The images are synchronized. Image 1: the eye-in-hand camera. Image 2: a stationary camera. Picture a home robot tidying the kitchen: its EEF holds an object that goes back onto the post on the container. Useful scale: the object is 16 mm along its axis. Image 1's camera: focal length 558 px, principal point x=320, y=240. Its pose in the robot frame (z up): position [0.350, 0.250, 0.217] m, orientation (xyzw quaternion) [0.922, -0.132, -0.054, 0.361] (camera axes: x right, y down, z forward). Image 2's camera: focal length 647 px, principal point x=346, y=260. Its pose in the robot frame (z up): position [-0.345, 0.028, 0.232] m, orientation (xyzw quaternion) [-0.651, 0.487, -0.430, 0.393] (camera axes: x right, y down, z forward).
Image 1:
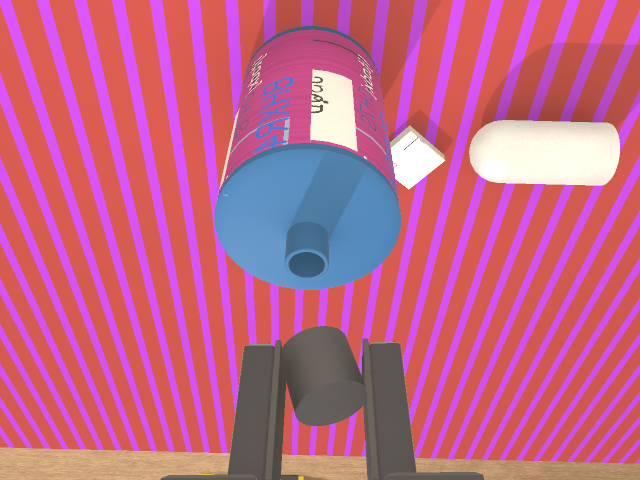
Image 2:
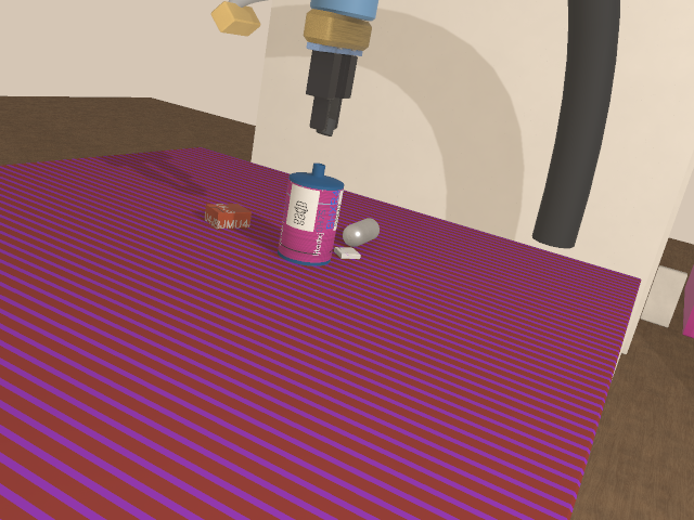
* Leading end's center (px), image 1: x=313, y=348
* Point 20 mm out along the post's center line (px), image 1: x=305, y=318
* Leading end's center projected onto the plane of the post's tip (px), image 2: x=318, y=163
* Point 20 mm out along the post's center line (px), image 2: x=322, y=145
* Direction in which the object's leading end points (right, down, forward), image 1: [-0.27, -0.64, 0.72]
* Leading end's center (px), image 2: x=323, y=134
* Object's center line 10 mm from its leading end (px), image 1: x=324, y=382
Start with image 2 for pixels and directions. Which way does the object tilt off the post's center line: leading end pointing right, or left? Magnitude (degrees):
6° left
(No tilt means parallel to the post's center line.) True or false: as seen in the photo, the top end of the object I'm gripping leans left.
False
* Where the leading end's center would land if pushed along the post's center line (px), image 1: x=314, y=260
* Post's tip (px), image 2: x=319, y=164
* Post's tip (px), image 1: x=306, y=265
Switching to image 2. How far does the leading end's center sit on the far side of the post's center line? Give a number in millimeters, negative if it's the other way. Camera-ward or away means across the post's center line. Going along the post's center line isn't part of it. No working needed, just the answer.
3
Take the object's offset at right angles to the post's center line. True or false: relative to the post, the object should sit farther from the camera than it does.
False
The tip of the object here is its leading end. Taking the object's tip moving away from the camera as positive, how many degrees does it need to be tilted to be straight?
15°
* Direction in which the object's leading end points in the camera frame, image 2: [-0.27, 0.96, 0.06]
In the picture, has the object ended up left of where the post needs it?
Yes
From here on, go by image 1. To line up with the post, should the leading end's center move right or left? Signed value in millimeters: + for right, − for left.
-2
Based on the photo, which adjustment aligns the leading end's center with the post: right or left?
Left
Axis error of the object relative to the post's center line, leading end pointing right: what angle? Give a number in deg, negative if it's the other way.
-16
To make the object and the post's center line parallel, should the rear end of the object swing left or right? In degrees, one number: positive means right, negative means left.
-16
